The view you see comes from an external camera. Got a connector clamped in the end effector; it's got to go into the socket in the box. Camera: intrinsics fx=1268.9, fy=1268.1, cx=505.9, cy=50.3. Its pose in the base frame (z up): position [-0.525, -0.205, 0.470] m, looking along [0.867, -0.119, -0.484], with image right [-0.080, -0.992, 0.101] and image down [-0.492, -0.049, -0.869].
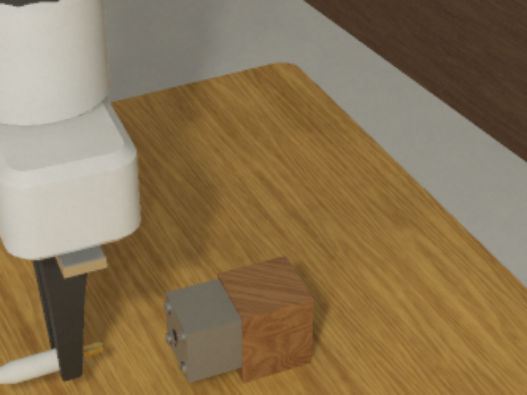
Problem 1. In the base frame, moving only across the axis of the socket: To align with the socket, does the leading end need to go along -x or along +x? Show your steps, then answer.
Move down in the image ≈ 4.6 mm, along [-0.61, -0.29, -0.73]
Move farther from the camera ≈ -4.9 mm, along [0.66, 0.32, -0.68]
x: 4.6 × -0.61 + -4.9 × 0.66 = -6.0 mm
=> -x
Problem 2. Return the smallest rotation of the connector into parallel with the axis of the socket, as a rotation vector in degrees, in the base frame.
[-3, -1, -5]
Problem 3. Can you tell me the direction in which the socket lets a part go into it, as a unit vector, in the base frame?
[0.43, -0.90, 0.00]
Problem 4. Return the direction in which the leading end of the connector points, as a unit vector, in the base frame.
[0.50, -0.86, -0.06]
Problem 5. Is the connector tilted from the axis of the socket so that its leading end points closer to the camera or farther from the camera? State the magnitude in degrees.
farther, 6 deg
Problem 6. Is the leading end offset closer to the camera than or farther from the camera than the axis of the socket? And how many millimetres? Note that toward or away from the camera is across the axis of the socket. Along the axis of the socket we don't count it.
Unclear from this view: somewhere between 8.0 mm closer and 7.0 mm farther. A closer look or another angle would help.
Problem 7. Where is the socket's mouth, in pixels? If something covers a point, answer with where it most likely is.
[175, 335]
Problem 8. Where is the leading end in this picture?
[102, 346]
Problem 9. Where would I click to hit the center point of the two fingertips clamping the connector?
[66, 365]
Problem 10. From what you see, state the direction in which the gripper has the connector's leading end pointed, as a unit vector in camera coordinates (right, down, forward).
[0.81, -0.16, 0.57]
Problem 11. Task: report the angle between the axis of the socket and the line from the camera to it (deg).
78 deg
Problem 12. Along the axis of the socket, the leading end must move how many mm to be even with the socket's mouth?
33.9 mm
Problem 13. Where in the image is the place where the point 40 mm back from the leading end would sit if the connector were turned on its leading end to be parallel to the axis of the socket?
[17, 370]
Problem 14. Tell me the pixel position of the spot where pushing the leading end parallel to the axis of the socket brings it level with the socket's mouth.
[171, 327]
